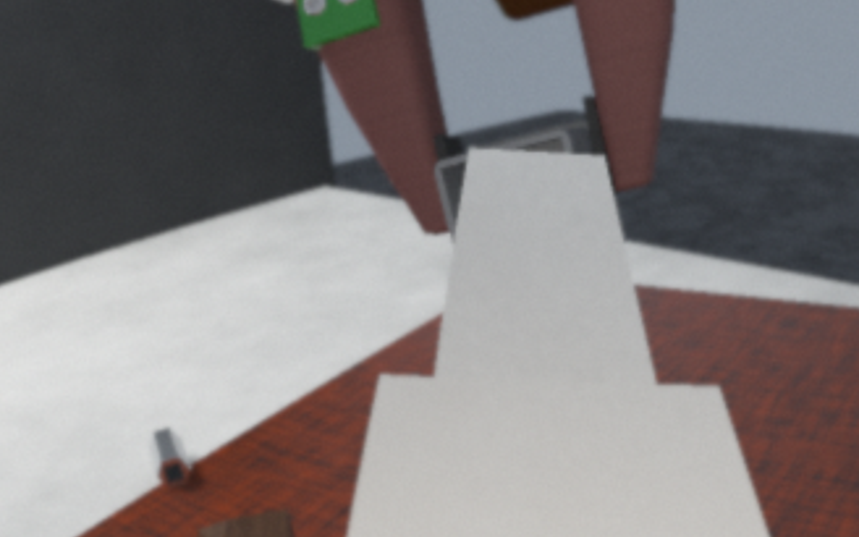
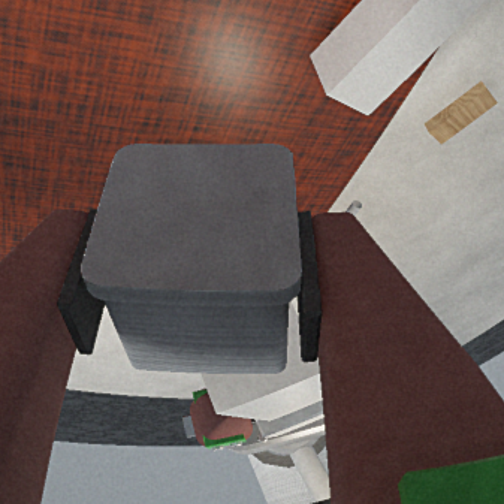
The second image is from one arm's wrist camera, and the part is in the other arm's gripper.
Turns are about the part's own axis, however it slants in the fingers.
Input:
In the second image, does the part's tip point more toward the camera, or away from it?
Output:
toward

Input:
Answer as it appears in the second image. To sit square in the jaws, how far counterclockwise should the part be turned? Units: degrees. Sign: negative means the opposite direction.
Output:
-7

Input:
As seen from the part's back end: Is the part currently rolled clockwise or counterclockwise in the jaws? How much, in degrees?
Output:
clockwise, 7 deg

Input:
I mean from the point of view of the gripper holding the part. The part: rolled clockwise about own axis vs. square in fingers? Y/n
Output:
yes
